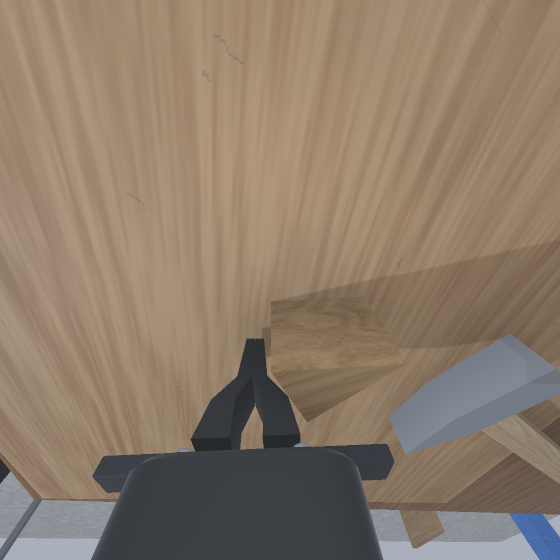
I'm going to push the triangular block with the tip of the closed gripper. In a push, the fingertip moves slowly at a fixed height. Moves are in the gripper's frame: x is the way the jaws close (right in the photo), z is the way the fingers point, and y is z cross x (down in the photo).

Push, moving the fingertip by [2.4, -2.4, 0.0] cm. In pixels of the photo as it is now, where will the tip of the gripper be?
[304, 317]

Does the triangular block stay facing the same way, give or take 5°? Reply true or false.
false

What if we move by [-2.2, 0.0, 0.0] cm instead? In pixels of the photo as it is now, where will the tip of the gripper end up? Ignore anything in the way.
[214, 354]

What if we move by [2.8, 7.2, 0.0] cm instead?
[303, 425]
